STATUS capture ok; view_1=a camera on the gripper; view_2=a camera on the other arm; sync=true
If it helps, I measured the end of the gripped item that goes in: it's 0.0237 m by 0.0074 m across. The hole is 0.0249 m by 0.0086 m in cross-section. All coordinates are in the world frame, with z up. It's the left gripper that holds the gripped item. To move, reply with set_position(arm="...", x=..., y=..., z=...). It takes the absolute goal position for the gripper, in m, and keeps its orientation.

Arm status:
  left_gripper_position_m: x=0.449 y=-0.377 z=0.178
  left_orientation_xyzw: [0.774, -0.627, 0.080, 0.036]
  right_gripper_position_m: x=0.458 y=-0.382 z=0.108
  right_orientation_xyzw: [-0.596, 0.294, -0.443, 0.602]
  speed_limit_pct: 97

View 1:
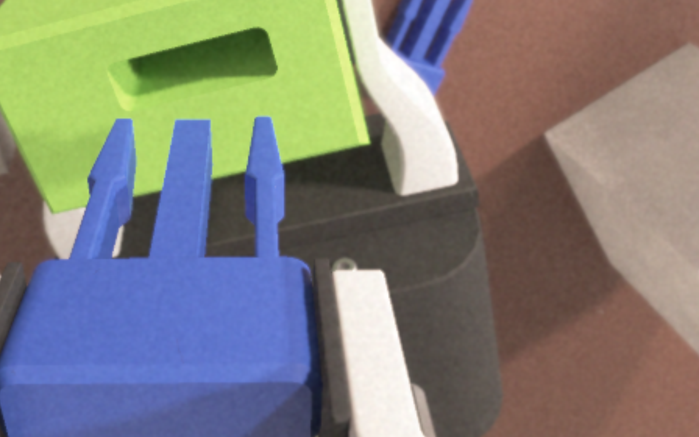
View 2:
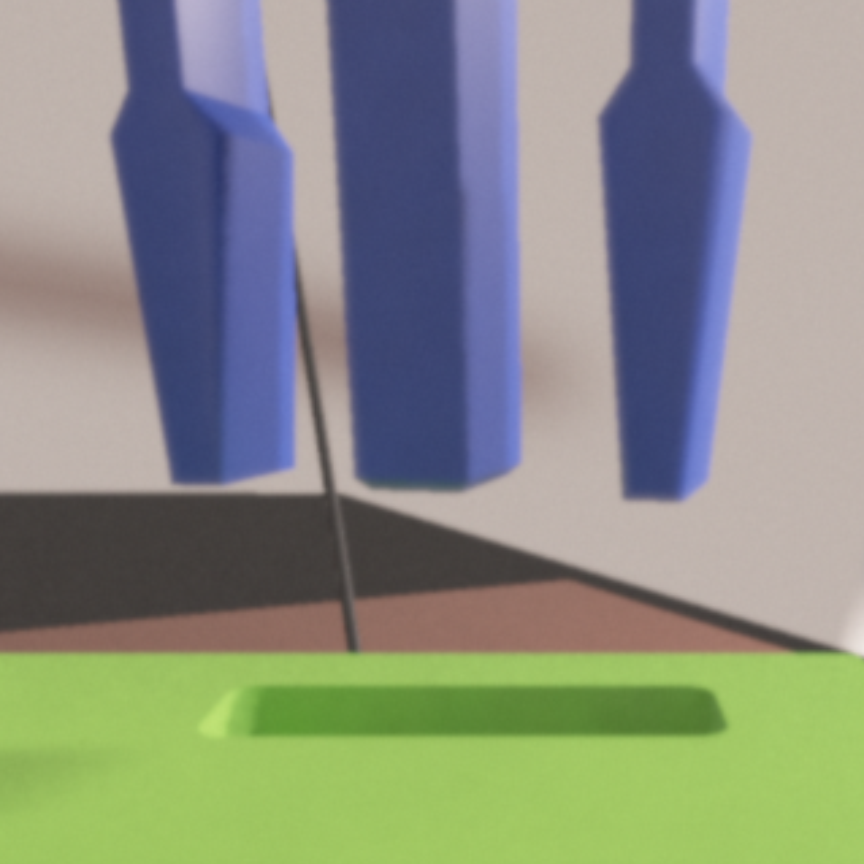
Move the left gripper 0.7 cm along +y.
set_position(arm="left", x=0.449, y=-0.370, z=0.178)
